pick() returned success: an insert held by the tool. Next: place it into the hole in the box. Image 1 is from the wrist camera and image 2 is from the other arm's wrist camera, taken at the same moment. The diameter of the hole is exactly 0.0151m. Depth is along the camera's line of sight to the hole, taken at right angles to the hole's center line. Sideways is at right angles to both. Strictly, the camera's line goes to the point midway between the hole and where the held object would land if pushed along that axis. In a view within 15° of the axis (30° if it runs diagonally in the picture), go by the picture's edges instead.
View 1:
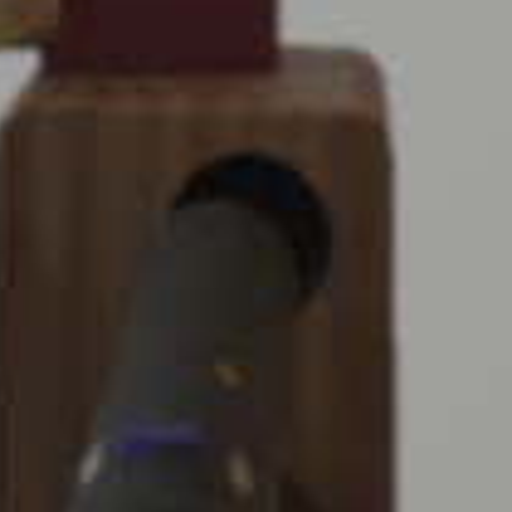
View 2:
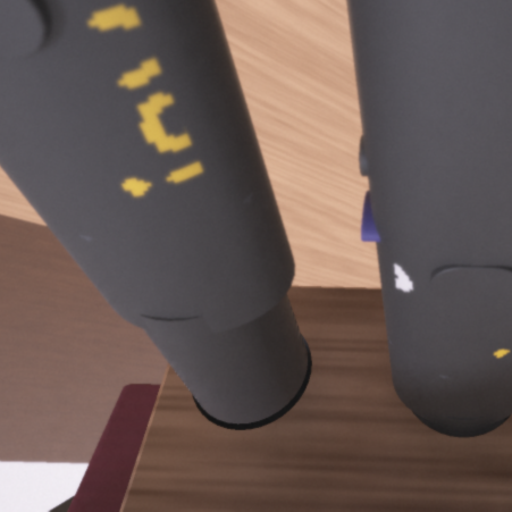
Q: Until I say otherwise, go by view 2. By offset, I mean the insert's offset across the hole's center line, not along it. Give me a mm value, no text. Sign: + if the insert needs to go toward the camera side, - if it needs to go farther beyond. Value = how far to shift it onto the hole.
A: -3

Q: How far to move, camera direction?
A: 3 mm away from the camera.

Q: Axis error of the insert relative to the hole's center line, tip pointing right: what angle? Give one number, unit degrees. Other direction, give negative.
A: 0.0

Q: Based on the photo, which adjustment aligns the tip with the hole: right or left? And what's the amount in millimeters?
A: 0 mm
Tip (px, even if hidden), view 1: [220, 277]
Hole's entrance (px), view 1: [249, 239]
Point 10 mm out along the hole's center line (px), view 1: [242, 279]
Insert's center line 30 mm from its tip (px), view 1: [191, 432]
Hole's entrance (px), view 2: [252, 370]
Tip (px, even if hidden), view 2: [252, 369]
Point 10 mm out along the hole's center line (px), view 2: [232, 332]
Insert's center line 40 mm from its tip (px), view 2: [116, 112]
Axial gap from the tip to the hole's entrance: 5 mm
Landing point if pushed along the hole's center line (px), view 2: [261, 387]
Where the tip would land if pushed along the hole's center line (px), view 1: [224, 257]

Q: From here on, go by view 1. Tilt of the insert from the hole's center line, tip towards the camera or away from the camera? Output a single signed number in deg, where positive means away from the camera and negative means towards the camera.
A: 0.1
